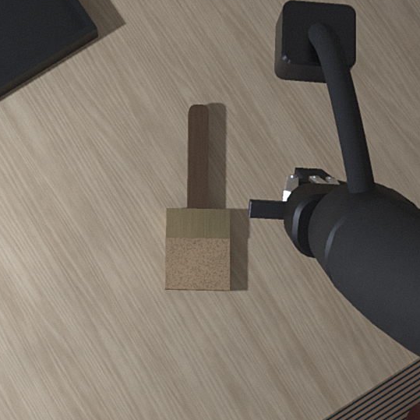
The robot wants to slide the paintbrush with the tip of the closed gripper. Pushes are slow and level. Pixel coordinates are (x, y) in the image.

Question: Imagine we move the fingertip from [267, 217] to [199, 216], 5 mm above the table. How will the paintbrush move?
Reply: It slides along with almost no turn.
